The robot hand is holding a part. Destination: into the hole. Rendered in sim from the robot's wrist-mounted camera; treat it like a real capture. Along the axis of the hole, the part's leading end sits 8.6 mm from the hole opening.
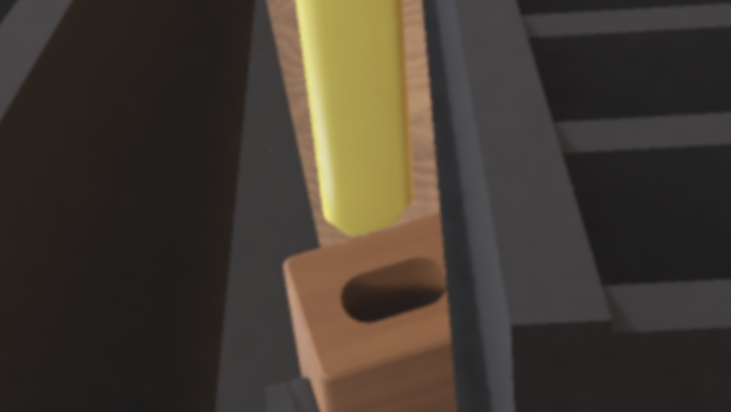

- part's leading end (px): (370, 221)
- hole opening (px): (394, 289)
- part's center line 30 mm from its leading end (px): (355, 57)
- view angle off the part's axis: 29°
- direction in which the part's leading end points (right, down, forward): [0.08, 0.59, 0.80]
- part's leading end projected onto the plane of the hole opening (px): (374, 262)
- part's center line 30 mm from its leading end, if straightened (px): (355, 57)
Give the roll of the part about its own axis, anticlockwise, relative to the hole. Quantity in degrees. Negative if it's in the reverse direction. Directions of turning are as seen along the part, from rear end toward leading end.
0
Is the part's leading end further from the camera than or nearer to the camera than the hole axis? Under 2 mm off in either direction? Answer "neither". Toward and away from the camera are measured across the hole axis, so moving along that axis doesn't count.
further
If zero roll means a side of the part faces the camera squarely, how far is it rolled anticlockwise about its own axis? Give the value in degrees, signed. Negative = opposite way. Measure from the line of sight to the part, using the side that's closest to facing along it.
13
